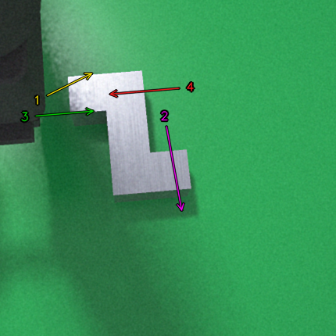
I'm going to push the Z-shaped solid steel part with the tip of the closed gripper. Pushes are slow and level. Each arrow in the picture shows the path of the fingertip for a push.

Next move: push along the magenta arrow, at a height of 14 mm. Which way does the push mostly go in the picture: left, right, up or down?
down

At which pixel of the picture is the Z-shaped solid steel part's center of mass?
(128, 137)

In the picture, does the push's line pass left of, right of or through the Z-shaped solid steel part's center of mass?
Right of it

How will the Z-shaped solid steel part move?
It slides, and turns clockwise by about 35° (seen from above).
